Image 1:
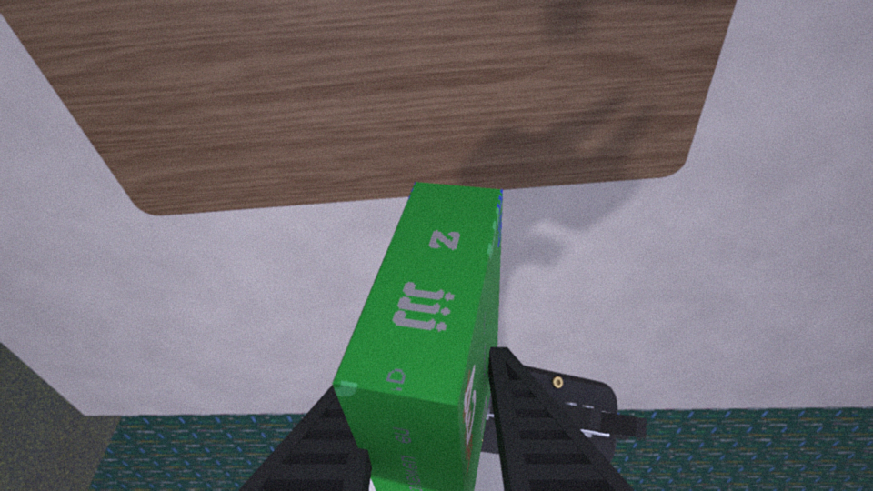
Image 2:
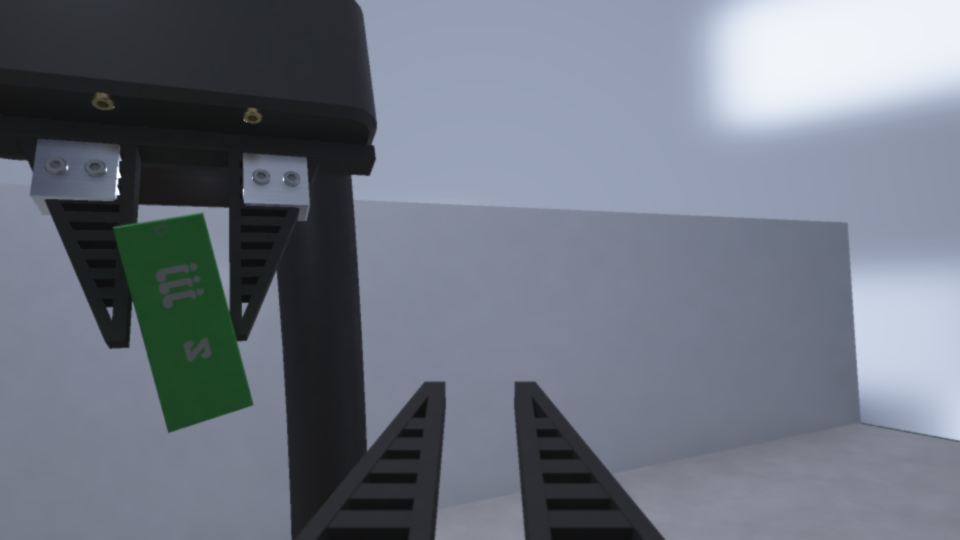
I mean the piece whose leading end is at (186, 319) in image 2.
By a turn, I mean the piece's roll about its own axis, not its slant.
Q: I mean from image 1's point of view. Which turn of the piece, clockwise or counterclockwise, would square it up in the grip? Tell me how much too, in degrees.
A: Counterclockwise, 13°
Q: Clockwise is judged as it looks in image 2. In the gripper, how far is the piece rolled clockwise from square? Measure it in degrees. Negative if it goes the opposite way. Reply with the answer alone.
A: -13
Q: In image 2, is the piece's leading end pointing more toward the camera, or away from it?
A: Toward
